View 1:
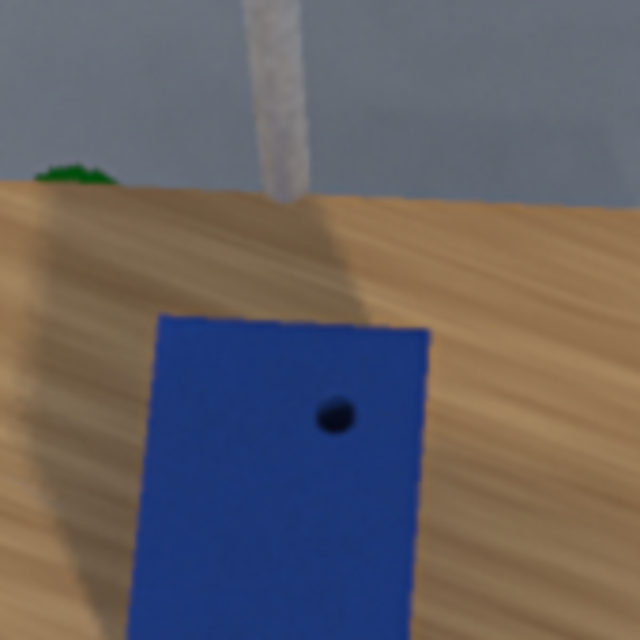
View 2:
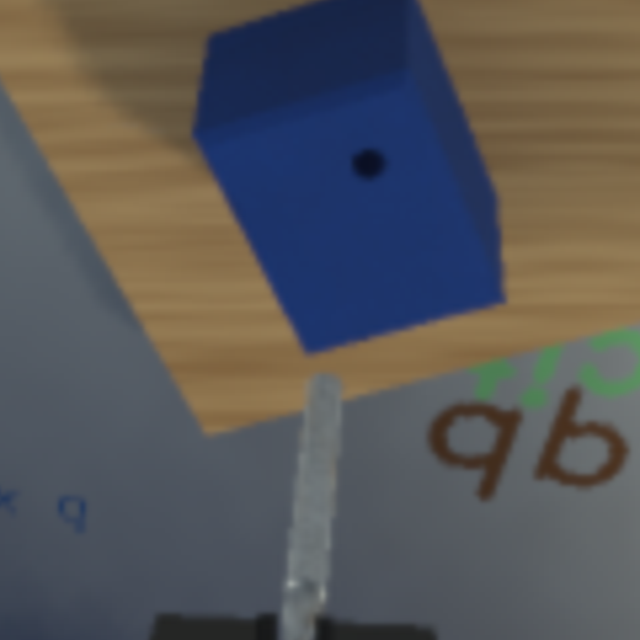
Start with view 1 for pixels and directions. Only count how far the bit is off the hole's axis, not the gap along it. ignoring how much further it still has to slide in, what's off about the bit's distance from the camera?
it's too far
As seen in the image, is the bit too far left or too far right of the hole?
Too far left
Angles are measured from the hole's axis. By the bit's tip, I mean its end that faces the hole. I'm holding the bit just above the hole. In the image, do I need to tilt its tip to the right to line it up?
No
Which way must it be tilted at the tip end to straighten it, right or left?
left
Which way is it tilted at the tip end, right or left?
right
